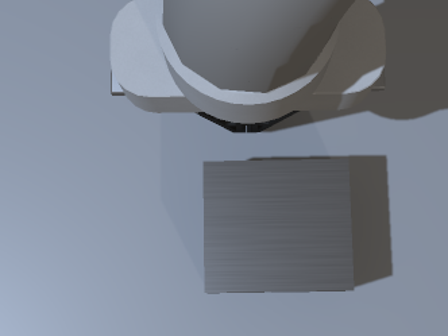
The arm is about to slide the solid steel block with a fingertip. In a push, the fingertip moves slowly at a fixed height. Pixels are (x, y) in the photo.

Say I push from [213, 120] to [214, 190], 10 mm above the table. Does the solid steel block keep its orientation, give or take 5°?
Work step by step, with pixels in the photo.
In the photo, it goes mostly down.
The center of mass is at [275, 229].
The push's line passes left of the center of mass.
Pushing down, left of the center of mass, turns it counterclockwise.
Answer: No.
